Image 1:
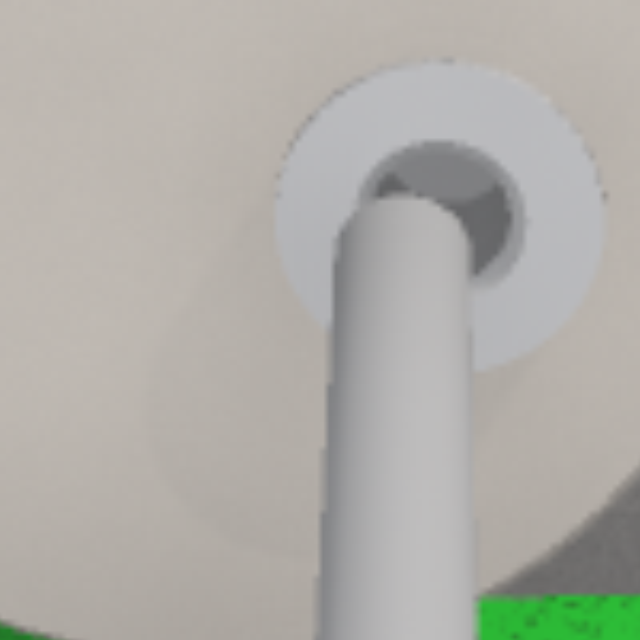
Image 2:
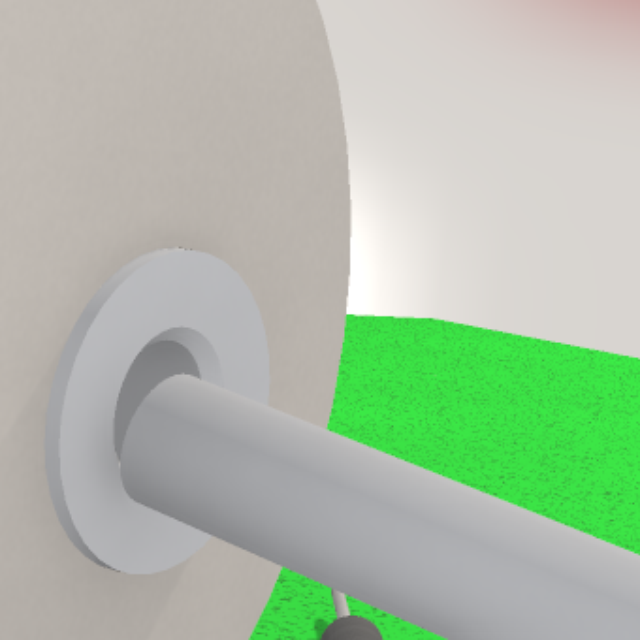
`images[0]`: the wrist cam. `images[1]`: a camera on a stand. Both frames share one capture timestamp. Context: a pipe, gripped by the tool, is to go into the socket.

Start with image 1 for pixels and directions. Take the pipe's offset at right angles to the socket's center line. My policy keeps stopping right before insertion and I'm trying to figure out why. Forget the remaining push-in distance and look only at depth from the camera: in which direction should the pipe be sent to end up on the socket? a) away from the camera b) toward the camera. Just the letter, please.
b

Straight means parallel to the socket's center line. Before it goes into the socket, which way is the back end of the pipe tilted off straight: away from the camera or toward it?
The back end is tilted 8° away from the camera.

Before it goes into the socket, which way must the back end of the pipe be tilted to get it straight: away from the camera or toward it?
The back end must be tilted 8° toward the camera.

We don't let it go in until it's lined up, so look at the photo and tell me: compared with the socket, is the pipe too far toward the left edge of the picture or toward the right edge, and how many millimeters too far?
Toward the left edge, 3 mm

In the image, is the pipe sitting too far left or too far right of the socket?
Left

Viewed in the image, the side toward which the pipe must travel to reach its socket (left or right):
Right

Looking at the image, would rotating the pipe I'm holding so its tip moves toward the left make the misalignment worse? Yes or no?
Yes
